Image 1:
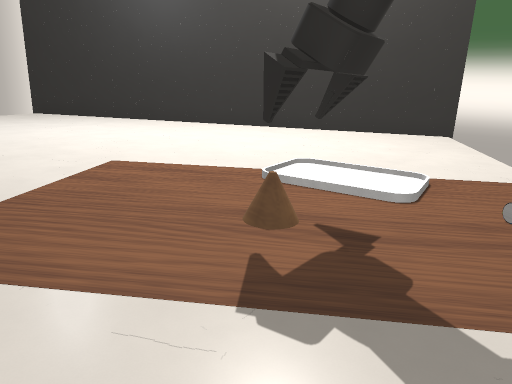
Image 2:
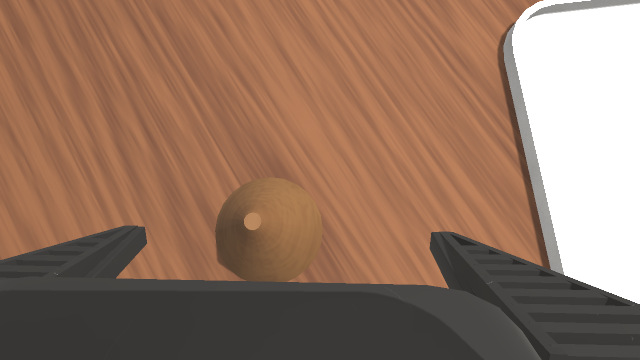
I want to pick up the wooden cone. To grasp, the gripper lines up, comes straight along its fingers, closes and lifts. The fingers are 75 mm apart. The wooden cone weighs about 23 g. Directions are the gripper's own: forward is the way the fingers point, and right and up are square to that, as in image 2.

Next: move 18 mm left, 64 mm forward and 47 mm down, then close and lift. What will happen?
It slips out as the fingers close.

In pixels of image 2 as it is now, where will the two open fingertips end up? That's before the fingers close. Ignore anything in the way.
(181, 264) and (345, 267)

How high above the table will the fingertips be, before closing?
14 mm

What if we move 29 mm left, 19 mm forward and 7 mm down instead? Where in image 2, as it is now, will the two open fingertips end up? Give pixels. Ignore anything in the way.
(84, 227) and (321, 231)

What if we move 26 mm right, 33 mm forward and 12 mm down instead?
(266, 224) and (479, 228)

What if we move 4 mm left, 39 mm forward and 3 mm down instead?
(182, 193) and (390, 197)

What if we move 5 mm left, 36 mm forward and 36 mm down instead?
(187, 276) and (384, 280)
